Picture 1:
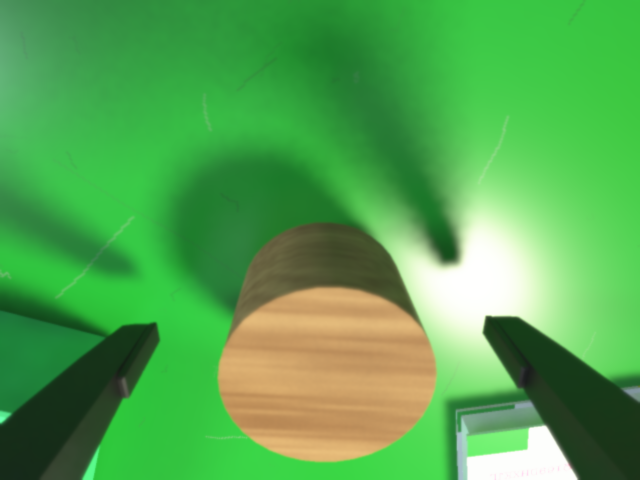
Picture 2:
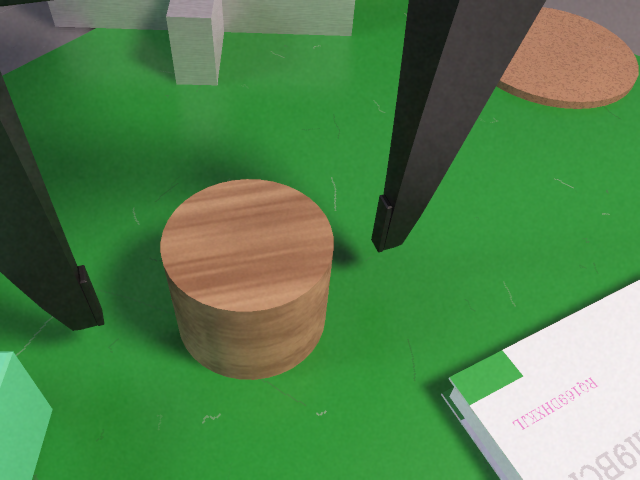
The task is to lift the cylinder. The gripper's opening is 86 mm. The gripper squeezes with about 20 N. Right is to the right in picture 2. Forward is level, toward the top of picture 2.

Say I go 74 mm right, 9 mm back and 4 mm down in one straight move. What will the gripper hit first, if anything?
The cylinder
